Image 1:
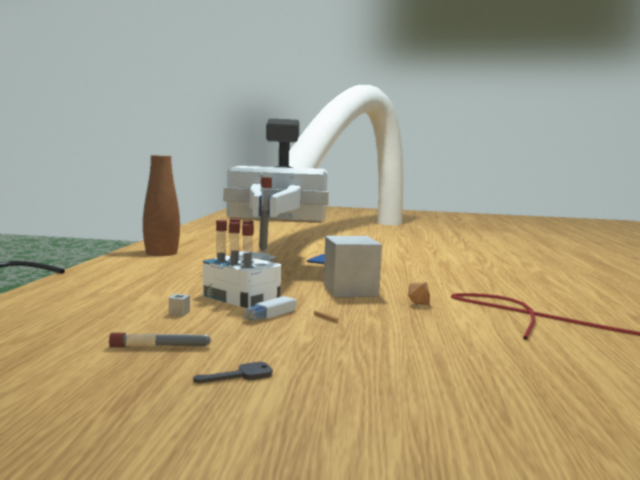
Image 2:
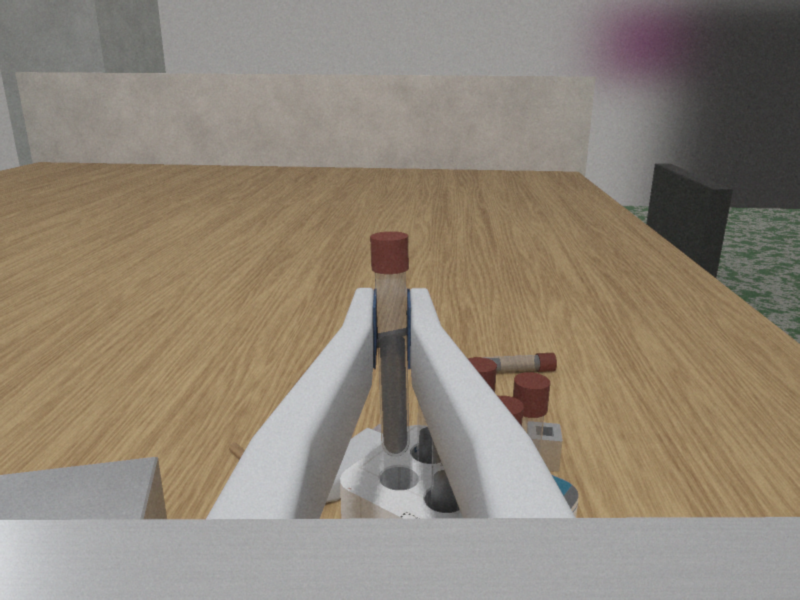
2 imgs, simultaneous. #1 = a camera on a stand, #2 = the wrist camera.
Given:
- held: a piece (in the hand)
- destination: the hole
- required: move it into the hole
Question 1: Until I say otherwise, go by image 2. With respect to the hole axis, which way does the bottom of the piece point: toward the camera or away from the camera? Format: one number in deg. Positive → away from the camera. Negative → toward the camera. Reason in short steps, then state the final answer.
If it were straight, the piece would be seen about 56° from end-on
It's seen about 56° from end-on
Its top leans 56 - 56 = 0°
Answer: 0

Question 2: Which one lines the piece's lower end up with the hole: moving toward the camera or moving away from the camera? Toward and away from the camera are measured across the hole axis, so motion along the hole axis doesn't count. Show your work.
Image 2: bottom at [395, 454], hole at [399, 477]
Image 1: bottom at [262, 251], hole at [260, 264]
Let g be the gap along the axis, d the offset away from image 2's camera, and s the offset to the right in image 2
s ≈ -1.1 mm
In image 2 it looks 6.8 mm out along the axis: 0.81 g + 0.59 d = 6.8
In image 1 it looks 12.0 mm out along the axis: 0.98 g - 0.2 d + 0.03 s = 12.0
Solving: g = 11.4 mm, d = -4.2 mm
Answer: Away

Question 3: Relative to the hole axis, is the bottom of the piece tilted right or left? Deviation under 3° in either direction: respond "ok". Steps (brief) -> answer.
Bottom at [395, 454]
50 mm back along its center line: [391, 301]
If it were straight, that would be at [396, 302]
The difference has a component of 5.3 px left
At about 3.55 px/mm, that's 5.3 / 3.55 = 1.5 mm
Its top leans asin(1.5 / 50) = 2° that way, so its bottom points right
Answer: ok
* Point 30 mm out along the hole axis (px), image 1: [261, 232]
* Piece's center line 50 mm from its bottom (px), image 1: [265, 198]
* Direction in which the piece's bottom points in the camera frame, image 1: [-0.07, 0.98, 0.16]
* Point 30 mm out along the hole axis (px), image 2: [399, 394]
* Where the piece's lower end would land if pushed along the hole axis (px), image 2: [395, 485]
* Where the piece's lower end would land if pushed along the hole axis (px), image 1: [262, 263]

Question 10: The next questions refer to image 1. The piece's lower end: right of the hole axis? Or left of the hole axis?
Right

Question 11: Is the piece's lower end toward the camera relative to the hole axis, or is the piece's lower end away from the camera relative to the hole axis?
Away
